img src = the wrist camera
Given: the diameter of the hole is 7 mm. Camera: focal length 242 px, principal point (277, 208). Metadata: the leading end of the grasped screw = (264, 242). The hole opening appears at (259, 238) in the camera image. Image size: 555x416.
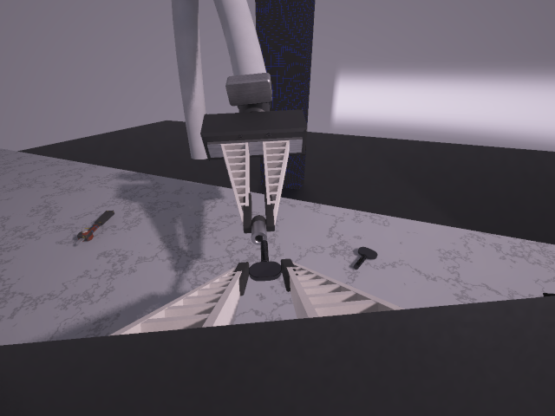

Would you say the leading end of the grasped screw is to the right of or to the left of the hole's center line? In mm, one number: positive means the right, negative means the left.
4.2
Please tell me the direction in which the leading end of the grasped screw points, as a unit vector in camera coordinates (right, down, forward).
[-0.07, -0.46, 0.89]
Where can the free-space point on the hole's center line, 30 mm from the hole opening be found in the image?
(259, 261)
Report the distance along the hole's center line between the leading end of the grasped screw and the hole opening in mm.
6.0 mm
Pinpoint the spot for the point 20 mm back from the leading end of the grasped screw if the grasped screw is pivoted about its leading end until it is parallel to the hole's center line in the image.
(264, 258)
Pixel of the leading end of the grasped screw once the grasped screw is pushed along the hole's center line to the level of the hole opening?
(264, 238)
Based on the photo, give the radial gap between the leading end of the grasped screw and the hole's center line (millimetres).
4.2
